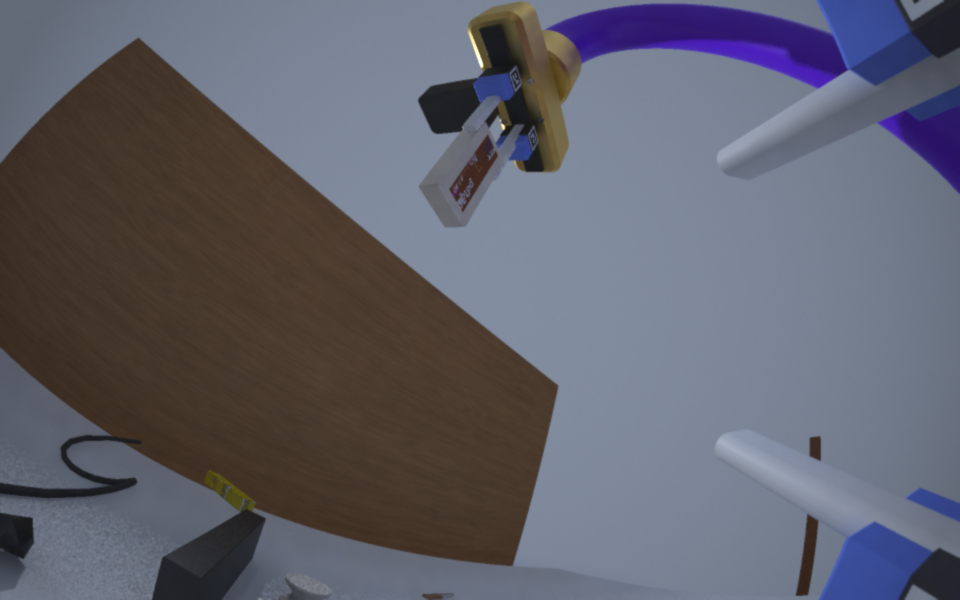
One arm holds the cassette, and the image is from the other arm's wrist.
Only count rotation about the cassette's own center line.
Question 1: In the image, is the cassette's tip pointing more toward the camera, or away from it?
toward
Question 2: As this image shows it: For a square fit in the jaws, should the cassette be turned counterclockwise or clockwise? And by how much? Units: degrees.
clockwise, 6 degrees
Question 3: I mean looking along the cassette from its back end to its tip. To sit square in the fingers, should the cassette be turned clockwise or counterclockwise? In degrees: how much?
counterclockwise, 6 degrees
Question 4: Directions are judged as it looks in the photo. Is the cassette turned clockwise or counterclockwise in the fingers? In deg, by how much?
counterclockwise, 6 degrees
